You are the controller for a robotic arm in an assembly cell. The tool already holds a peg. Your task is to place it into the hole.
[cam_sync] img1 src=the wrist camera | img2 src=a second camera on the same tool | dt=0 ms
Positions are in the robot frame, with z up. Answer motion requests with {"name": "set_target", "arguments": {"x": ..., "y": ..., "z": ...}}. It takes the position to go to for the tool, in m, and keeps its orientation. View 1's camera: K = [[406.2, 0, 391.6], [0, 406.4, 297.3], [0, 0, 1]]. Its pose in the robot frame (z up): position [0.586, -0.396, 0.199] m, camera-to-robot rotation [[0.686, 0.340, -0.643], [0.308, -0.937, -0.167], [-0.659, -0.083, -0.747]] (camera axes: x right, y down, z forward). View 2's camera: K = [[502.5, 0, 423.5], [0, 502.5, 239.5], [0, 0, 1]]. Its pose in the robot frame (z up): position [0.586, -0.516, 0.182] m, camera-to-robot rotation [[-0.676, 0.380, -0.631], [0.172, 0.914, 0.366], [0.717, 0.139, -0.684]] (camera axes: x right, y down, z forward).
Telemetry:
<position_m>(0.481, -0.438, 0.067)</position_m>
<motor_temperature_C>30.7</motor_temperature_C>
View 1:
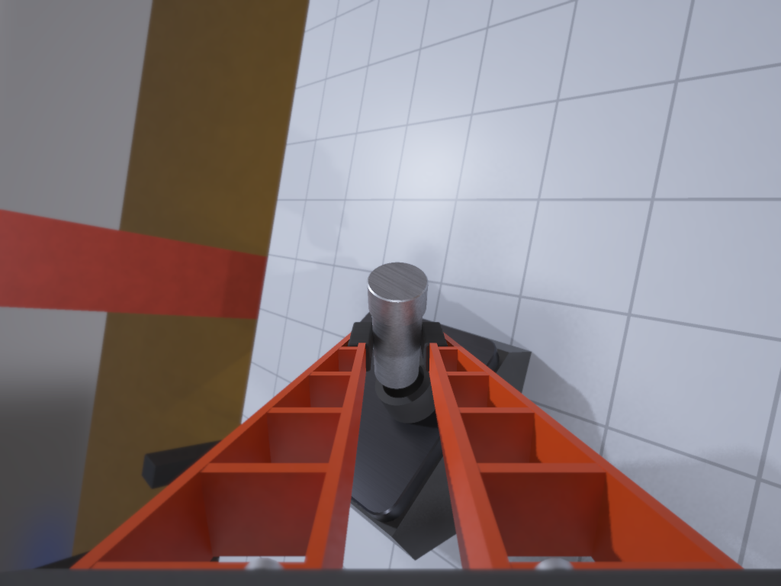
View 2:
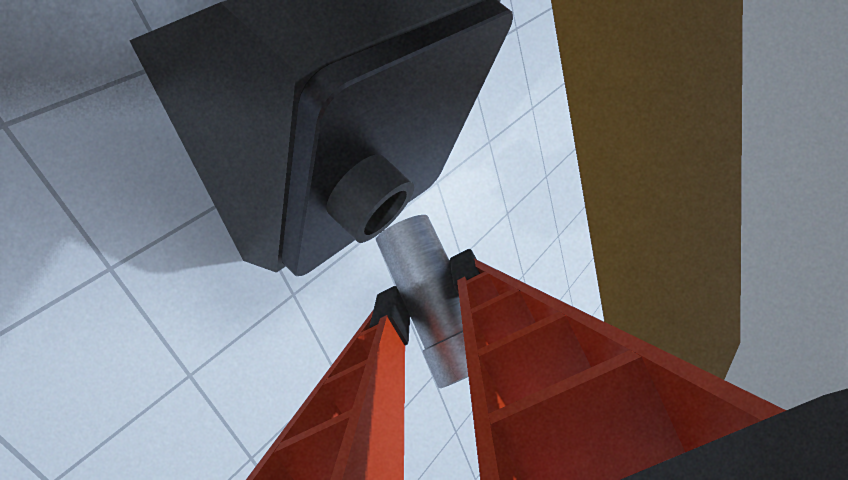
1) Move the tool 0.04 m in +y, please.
{"name": "set_target", "arguments": {"x": 0.481, "y": -0.398, "z": 0.067}}
